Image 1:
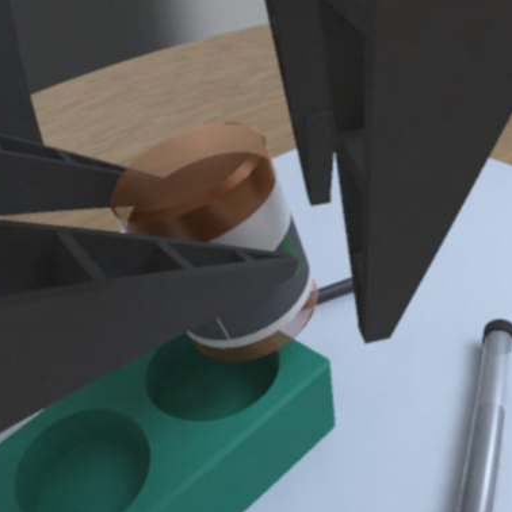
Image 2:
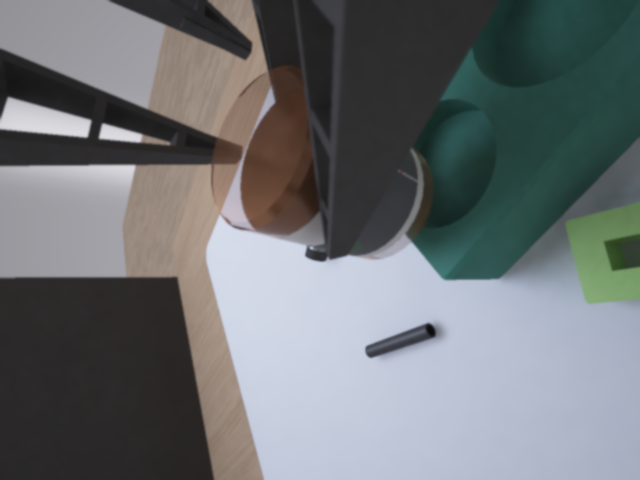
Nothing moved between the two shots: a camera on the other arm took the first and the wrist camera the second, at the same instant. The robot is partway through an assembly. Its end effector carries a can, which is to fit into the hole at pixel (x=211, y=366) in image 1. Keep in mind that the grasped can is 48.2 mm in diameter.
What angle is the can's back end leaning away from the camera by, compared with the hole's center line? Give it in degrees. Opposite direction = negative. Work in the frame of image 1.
-4
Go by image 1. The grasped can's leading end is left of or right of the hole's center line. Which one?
right
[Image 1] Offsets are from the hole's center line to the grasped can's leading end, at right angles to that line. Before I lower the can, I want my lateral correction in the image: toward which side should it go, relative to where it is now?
The left.
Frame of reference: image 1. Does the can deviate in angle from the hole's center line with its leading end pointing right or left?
right
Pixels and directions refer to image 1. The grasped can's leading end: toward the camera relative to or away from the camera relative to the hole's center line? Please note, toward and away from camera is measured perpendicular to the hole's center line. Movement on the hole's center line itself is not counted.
away
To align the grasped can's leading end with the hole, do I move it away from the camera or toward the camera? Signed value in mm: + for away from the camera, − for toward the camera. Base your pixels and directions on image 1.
-9.5
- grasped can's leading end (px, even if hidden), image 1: (253, 310)
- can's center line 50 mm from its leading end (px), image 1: (199, 198)
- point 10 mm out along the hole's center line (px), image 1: (205, 346)
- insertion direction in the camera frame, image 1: [0.03, 0.75, 0.66]
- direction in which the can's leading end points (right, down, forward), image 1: [0.20, 0.64, 0.74]
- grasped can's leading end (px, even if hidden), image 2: (379, 201)
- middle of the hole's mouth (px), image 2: (434, 164)
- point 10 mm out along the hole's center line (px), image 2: (417, 160)
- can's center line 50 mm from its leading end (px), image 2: (287, 161)
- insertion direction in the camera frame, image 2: [0.81, 0.05, 0.58]
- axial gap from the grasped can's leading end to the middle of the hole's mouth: 12.9 mm
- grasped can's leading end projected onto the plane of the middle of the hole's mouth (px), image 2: (401, 205)
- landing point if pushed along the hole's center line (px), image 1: (258, 336)
